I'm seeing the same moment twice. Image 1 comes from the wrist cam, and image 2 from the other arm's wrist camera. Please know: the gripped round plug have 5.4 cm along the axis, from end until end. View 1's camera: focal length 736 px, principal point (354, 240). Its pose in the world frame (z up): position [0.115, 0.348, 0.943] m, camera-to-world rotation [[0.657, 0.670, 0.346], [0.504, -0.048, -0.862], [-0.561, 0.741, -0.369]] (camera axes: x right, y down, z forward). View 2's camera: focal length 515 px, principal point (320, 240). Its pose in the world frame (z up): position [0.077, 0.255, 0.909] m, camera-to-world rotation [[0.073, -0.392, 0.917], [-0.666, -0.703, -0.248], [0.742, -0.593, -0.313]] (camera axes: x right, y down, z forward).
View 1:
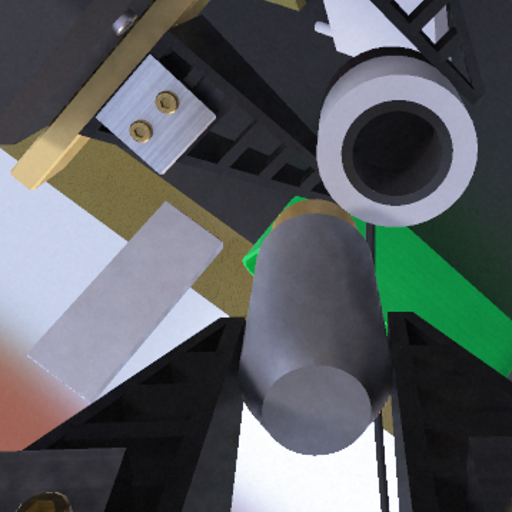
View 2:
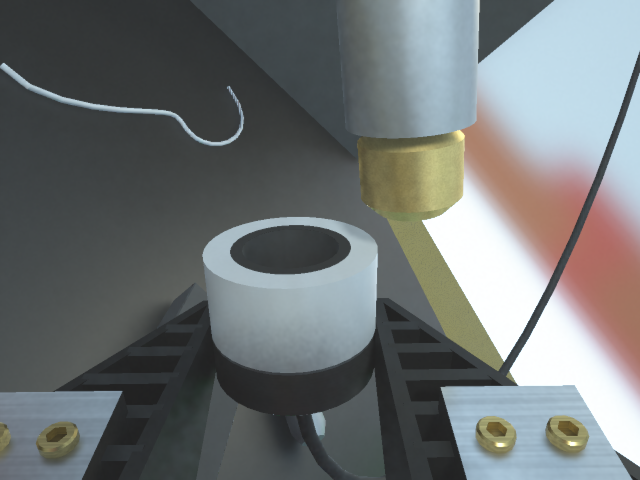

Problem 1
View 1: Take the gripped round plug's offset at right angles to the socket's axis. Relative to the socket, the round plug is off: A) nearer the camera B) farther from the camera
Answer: B

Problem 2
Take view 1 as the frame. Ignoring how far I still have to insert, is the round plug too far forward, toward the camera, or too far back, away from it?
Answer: It's too far back.

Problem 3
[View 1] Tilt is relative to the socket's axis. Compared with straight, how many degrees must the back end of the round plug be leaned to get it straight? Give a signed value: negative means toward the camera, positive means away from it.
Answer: +4°

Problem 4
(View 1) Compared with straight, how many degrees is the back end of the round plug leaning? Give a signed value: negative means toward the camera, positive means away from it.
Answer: -4°

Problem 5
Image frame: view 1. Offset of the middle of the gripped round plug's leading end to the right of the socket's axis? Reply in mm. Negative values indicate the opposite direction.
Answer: -15.8

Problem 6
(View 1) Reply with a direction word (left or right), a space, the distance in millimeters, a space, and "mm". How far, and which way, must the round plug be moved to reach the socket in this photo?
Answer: right 15.8 mm

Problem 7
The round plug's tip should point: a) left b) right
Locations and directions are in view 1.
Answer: b

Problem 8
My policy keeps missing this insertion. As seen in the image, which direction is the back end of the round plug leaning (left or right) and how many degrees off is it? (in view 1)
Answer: Right, 3 degrees
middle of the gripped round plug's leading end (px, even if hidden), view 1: (314, 236)
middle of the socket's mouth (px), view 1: (397, 154)
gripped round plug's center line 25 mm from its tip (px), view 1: (315, 298)
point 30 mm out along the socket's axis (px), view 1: (410, 224)
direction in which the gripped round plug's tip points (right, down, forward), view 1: [-0.06, -0.38, 0.92]
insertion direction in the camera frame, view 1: [-0.01, -0.45, 0.89]
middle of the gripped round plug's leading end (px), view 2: (411, 208)
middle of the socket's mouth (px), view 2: (290, 247)
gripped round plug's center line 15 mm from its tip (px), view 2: (409, 115)
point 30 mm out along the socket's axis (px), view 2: (282, 63)
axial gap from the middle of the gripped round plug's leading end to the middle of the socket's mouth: 7.4 mm
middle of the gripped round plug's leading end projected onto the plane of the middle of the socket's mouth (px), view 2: (409, 249)
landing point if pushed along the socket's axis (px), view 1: (315, 219)
